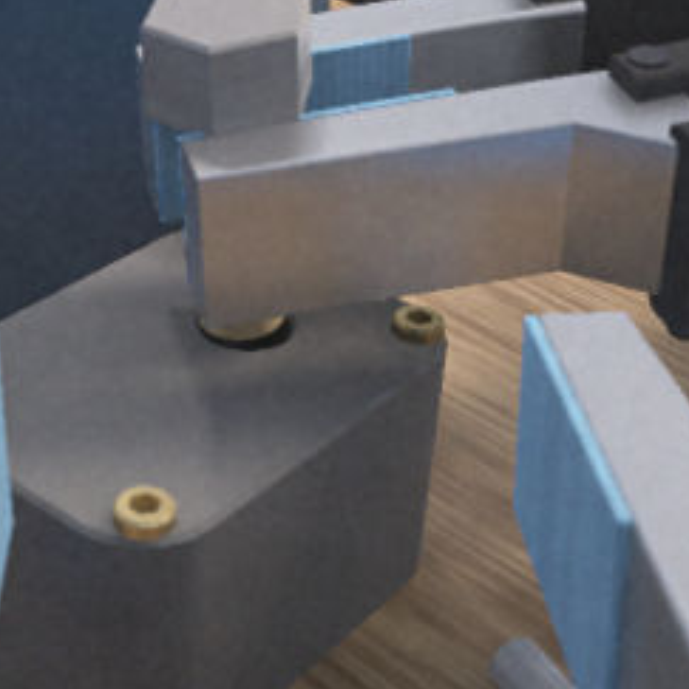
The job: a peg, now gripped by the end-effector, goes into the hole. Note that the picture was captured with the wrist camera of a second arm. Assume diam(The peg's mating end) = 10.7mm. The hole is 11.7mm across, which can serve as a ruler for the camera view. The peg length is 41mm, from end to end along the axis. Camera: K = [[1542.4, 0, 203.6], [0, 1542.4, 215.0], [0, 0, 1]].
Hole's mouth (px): [246, 322]
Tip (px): [241, 313]
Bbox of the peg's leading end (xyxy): [198, 288, 284, 339]
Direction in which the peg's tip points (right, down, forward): [0.05, 0.84, 0.54]
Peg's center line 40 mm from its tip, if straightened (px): [257, 8]
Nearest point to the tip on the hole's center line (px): [247, 305]
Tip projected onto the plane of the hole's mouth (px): [240, 330]

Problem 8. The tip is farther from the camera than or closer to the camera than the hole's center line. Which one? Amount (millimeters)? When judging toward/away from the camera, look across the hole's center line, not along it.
Closer, 1.9 mm

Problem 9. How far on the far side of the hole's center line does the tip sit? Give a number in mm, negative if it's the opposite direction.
-1.9

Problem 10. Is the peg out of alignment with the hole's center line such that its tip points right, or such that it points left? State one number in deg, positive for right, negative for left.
5

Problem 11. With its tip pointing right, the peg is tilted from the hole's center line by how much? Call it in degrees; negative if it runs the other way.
5

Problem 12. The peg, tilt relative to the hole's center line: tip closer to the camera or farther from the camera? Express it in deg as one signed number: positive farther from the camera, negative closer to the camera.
5

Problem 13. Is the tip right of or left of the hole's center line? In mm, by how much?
Left, 0.7 mm

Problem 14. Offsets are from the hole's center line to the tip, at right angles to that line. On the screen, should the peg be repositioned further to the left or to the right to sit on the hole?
It should be repositioned further to the right.
